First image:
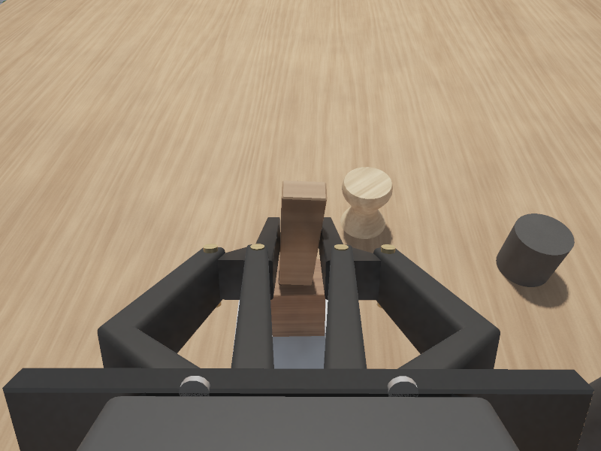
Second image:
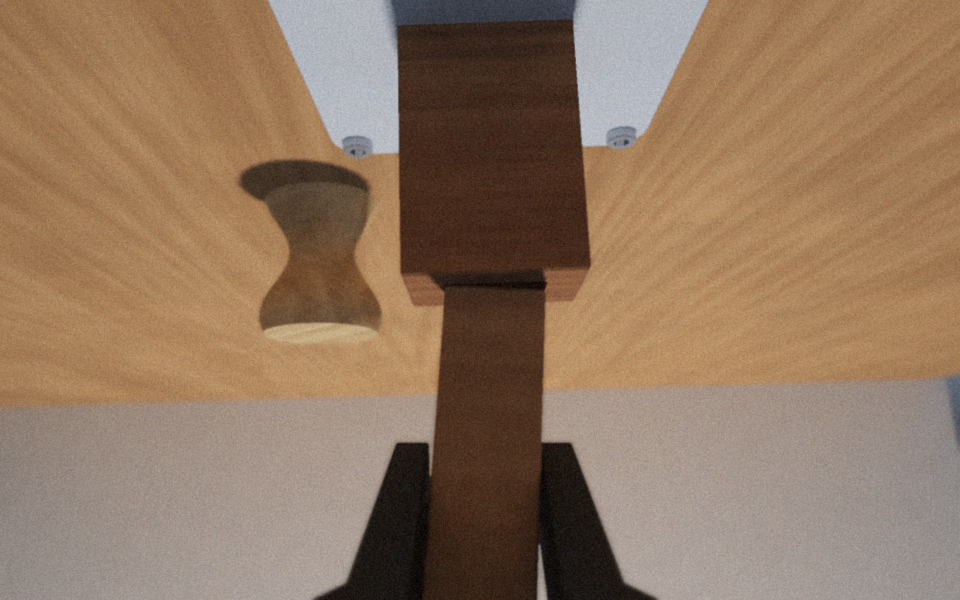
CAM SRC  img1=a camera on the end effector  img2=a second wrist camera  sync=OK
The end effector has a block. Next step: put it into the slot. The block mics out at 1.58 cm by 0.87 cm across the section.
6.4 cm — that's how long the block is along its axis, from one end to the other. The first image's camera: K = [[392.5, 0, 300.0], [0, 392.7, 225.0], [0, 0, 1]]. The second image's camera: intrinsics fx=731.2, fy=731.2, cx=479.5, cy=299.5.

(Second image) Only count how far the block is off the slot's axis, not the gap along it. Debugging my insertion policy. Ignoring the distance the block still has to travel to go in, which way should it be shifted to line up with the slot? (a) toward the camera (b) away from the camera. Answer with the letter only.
b
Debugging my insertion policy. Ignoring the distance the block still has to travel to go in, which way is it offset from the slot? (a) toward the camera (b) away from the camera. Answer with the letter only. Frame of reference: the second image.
a
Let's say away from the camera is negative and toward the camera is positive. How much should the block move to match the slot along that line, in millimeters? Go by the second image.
-1.2 mm
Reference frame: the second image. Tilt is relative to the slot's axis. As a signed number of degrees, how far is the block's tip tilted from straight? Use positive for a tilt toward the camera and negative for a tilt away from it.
-6°
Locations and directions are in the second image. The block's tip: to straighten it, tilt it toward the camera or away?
Toward, by 6°.
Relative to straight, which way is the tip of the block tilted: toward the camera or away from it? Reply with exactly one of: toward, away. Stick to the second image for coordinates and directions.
away
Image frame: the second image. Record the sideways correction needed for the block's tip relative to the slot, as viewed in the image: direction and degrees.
Left, 5°
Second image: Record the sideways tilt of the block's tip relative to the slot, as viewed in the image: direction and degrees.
Right, 5°
